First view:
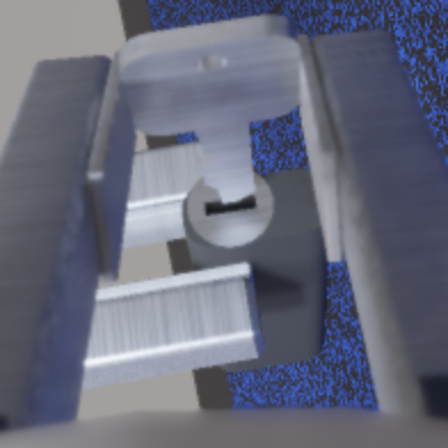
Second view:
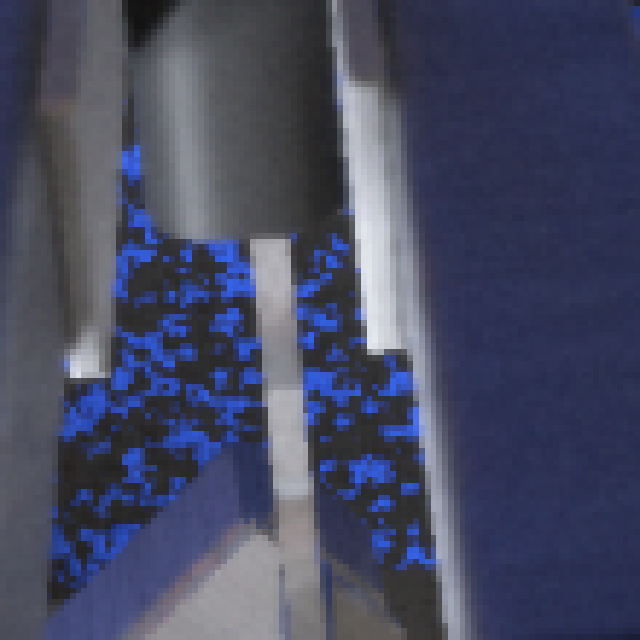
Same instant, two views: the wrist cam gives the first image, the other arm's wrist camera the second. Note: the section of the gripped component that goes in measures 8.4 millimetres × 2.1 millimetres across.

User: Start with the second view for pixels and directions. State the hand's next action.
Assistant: It's lined up and straight, so push it straight in.
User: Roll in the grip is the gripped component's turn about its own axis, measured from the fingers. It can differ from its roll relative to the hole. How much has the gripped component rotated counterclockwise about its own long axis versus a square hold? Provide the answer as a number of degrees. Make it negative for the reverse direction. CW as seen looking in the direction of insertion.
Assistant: +4.2
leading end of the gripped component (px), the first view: (229, 196)
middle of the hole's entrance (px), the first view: (230, 205)
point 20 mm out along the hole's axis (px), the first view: (223, 155)
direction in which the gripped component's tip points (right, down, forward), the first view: [0.04, 0.48, 0.87]
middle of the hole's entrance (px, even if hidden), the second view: (262, 168)
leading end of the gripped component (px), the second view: (268, 227)
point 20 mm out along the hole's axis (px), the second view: (290, 464)
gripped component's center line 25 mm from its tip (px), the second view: (304, 587)
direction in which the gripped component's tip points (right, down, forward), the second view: [-0.08, -0.91, -0.40]
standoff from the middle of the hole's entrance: 3.9 mm
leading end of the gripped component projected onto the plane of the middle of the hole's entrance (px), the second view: (262, 167)
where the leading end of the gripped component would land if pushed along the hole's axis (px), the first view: (230, 205)
